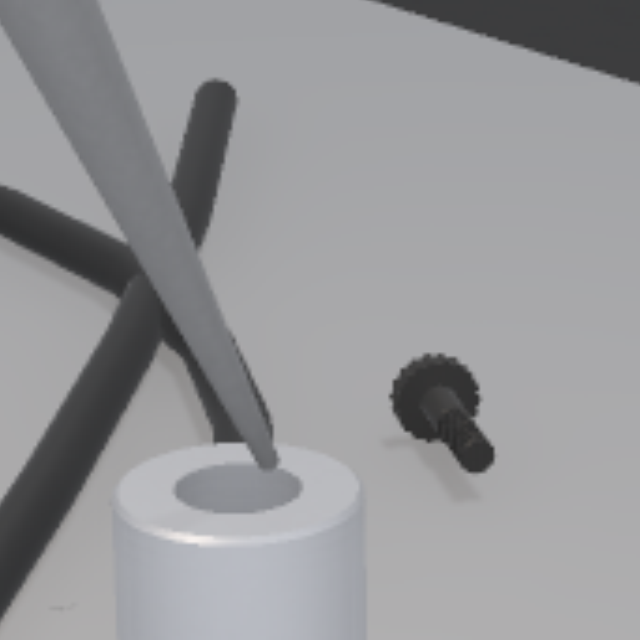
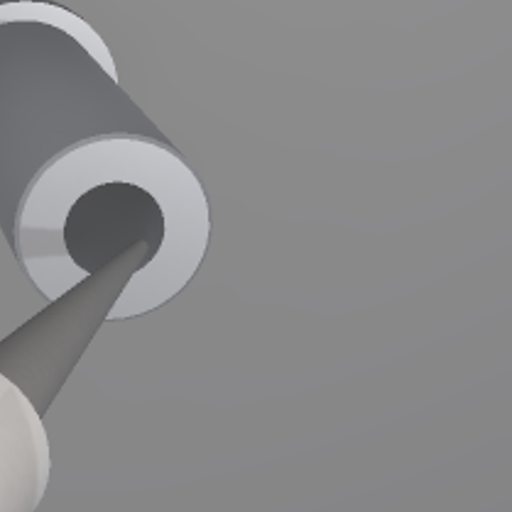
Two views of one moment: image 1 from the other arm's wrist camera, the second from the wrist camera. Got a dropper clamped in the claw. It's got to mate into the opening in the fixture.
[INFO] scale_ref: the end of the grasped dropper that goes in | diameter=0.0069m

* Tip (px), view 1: (269, 463)
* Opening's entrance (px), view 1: (238, 488)
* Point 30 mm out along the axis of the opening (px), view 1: (225, 39)
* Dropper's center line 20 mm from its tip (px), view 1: (155, 229)
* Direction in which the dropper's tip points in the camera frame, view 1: [0.34, 0.74, 0.58]
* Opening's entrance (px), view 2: (114, 230)
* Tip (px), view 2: (139, 247)
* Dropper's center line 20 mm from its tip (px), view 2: (75, 317)
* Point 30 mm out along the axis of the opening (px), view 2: (204, 359)
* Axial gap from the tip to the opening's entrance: 1.4 mm
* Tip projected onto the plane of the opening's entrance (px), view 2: (136, 242)
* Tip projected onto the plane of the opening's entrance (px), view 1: (270, 484)
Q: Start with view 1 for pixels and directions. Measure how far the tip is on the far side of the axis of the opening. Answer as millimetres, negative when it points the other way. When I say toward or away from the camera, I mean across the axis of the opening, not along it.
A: 0.5
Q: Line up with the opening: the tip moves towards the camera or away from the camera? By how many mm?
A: 0.5 mm towards
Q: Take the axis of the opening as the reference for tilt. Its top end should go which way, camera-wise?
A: Away from the camera.
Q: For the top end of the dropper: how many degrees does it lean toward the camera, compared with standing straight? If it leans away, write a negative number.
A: +17°
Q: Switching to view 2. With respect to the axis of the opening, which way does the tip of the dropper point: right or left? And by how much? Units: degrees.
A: 26° right
